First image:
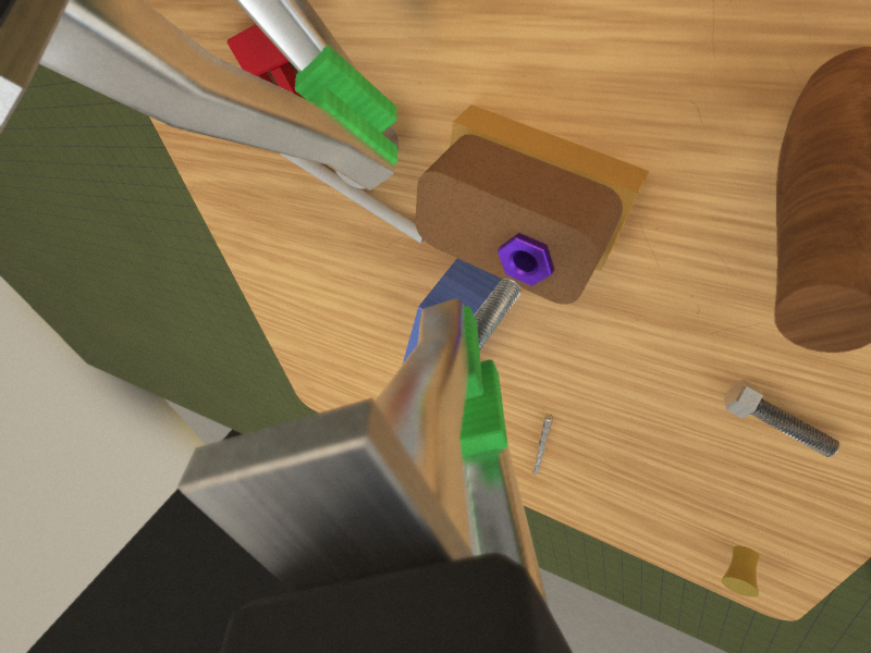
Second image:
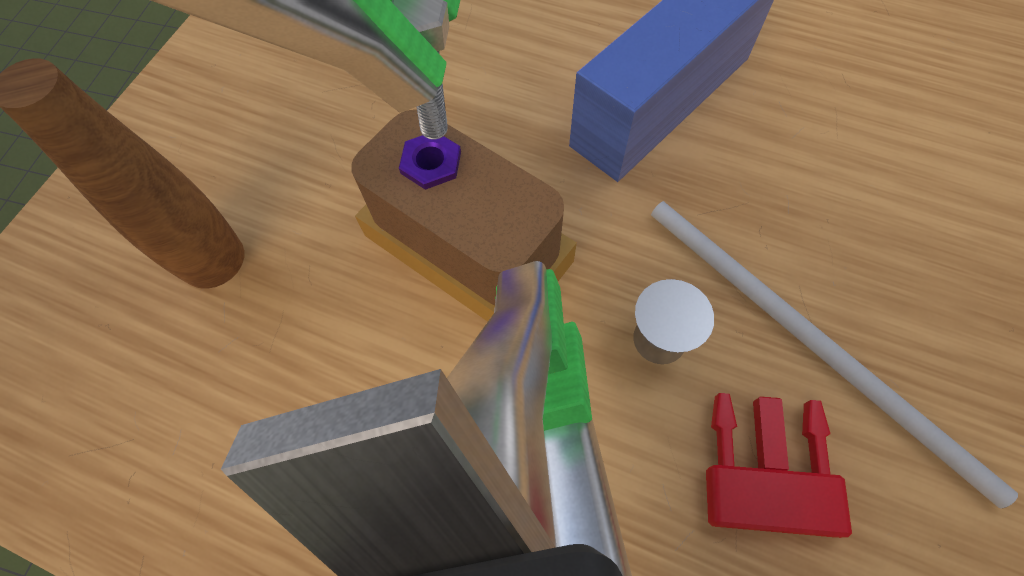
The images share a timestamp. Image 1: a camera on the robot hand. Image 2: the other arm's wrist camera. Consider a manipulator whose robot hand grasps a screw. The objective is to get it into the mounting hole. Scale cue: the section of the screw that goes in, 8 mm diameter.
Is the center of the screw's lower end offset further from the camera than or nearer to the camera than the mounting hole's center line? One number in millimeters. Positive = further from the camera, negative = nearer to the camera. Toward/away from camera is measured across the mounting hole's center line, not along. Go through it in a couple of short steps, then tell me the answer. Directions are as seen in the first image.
The first image: tip at (510, 287), mounting hole at (523, 263)
The second image: tip at (434, 129), mounting hole at (429, 156)
Let g be the gap along the axis, d the offset away from the first image's camera, and s the offset to the right in the first image
s ≈ 0.9 mm
In the first image it looks 8.7 mm out along the axis: 0.71 g + 0.71 d = 8.7
In the second image it looks 3.2 mm across the axis (right is positive): 0.9 d - 0.44 s = 3.2
Solving: g = 8.3 mm, d = 4.0 mm
=> +4.0
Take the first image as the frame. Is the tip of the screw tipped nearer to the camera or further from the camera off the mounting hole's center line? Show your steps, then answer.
If it were straight, the screw would be seen about 48° from end-on
It's seen about 50° from end-on
Its tail end leans 50 - 48 = 2° further from the camera, so its tip points nearer to the camera
=> nearer
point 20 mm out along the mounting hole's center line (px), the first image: (497, 302)
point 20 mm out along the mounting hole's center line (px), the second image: (418, 110)
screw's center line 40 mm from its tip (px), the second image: (417, 14)
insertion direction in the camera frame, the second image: [0.02, 0.41, 0.91]
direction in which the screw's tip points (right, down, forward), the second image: [-0.03, 0.41, 0.91]
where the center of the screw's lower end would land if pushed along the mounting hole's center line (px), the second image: (438, 147)
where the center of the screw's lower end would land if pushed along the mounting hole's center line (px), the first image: (520, 271)
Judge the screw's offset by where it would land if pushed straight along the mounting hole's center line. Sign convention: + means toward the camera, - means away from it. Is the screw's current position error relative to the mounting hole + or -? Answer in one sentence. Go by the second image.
The error is -.
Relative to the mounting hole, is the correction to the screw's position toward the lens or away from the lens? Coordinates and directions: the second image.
Toward the lens
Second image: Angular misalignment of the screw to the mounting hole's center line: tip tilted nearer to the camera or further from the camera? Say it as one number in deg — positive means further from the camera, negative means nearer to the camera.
+1
